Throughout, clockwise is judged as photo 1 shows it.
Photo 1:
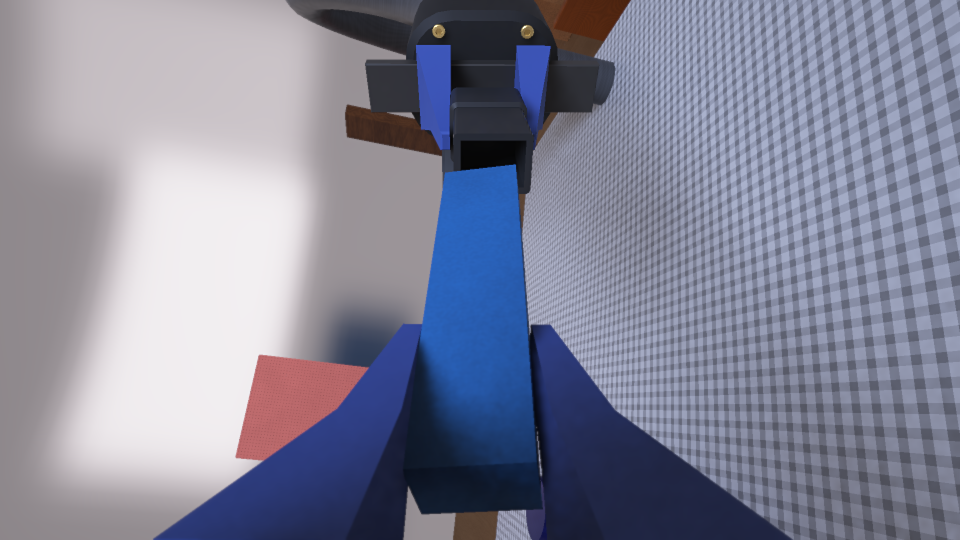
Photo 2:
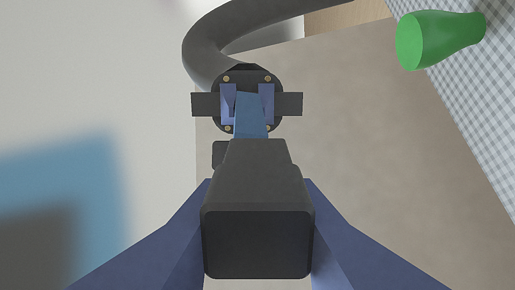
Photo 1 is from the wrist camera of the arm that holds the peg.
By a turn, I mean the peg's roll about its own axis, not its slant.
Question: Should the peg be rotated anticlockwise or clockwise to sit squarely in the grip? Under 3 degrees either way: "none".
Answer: Clockwise

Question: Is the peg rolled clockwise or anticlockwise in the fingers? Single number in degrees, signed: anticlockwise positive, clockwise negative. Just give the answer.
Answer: 8
